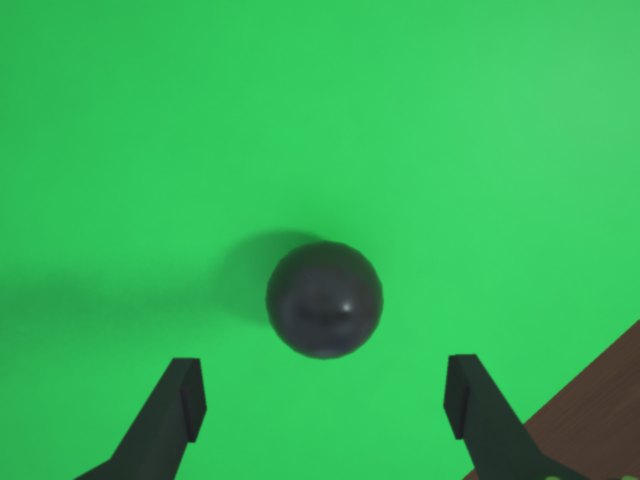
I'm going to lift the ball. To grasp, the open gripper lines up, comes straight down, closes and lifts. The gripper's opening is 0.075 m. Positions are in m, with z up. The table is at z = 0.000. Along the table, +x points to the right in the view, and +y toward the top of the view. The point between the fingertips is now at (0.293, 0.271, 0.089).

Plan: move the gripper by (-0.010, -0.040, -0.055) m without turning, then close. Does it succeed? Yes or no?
No

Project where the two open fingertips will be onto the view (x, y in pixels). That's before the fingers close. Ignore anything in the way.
(221, 374) and (381, 372)
